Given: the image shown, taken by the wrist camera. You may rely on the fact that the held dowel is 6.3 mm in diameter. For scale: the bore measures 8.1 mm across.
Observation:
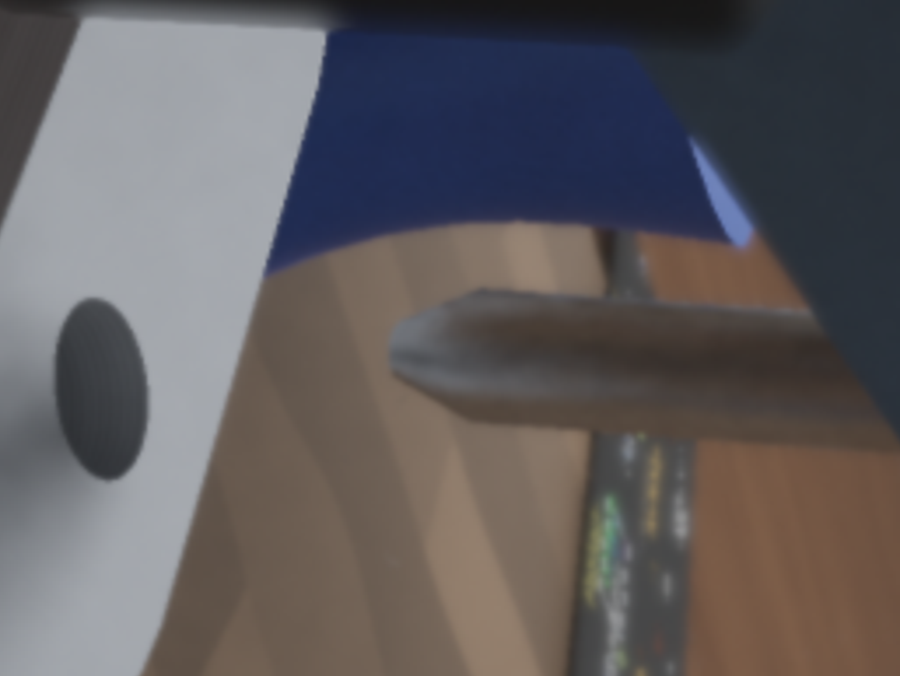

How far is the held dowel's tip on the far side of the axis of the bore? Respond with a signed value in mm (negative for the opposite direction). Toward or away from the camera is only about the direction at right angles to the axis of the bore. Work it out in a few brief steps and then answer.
Tip at (400, 350), bore at (103, 389)
Gap along the axis ≈ 10.6 mm
Pushed straight in, it lands at (181, 369)
Its miss has a component of 80.4 px to the far side
Scale that way ≈ 10.84 px/mm
Offset = 80.4 / 10.84 = 7.4 mm
Answer: +7.4
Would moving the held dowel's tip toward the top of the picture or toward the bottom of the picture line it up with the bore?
Down
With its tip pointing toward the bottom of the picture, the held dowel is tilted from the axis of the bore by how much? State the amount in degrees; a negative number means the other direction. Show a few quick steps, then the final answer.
Tip at (400, 350)
20 mm back along its center line: (821, 380)
If it were straight, that would be at (823, 313)
The difference has a component of 66.7 px toward the bottom of the picture
At about 22.07 px/mm, that's 66.7 / 22.07 = 3.0 mm
Its rear end leans asin(3.0 / 20) = 9° that way, so its tip points toward the top of the picture
Answer: -9
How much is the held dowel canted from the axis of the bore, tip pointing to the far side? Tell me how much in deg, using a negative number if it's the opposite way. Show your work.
If it were straight, the held dowel would be seen about 68° from end-on
It's seen about 67° from end-on
Its rear end leans 68 - 67 = 1° to the near side, so its tip points to the far side
Answer: +1
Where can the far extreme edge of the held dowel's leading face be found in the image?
(412, 349)
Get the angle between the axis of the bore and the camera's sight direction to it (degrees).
62°
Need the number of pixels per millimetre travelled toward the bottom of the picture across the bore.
22.9
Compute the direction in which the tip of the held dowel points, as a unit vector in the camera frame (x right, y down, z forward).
[-0.99, -0.07, 0.13]
